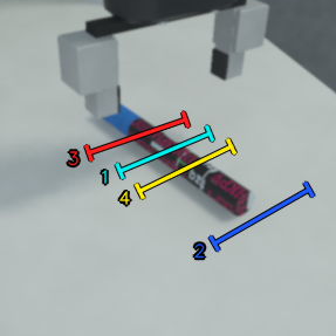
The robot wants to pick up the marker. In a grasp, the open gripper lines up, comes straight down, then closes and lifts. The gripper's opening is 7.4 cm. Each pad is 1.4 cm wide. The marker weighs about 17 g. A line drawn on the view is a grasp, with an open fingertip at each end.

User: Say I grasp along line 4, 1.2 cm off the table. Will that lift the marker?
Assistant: No.
